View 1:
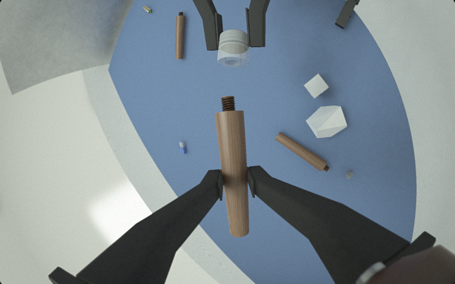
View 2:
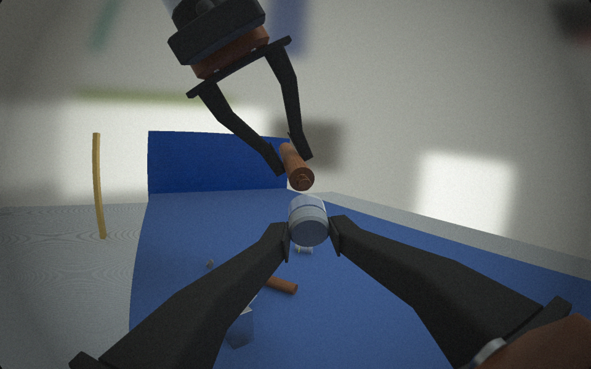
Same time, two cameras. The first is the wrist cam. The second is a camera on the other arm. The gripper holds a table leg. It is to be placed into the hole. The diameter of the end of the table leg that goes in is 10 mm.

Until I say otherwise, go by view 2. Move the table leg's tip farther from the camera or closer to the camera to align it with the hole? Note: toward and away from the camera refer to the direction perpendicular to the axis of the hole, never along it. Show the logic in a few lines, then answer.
View 2: tip at (304, 185), hole at (306, 208)
View 1: tip at (227, 97), hole at (232, 62)
Let g be the gap along the axis, d the offset away from view 2's camera, and s the offset to the right in view 2
s ≈ 1.2 mm
In view 2 it looks 17.3 mm out along the axis: 0.58 g - 0.82 d + 0.01 s = 17.3
In view 1 it looks 24.3 mm out along the axis: 0.93 g + 0.34 d + 0.12 s = 24.3
Solving: g = 26.8 mm, d = -2.2 mm
So: farther
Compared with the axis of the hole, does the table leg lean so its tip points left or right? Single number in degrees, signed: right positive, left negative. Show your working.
Tip at (304, 185)
50 mm back along its center line: (293, 163)
If it were straight, that would be at (301, 159)
The difference has a component of 8.2 px left
At about 1.07 px/mm, that's 8.2 / 1.07 = 7.7 mm
Its rear end leans asin(7.7 / 50) = 9° that way, so its tip points right
So: 9
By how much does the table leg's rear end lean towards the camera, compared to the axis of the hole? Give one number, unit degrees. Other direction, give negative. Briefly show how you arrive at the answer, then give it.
Tip at (304, 185)
50 mm back along its center line: (293, 163)
If it were straight, that would be at (301, 159)
The difference has a component of 3.0 px farther from the camera
At about 0.98 px/mm, that's 3.0 / 0.98 = 3.1 mm
Its rear end leans asin(3.1 / 50) = 4° that way, so its tip points closer to the camera
So: -4
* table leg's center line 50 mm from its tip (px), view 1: (234, 167)
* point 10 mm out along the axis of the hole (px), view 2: (305, 200)
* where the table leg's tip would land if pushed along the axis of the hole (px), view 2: (307, 205)
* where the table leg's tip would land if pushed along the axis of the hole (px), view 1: (230, 61)
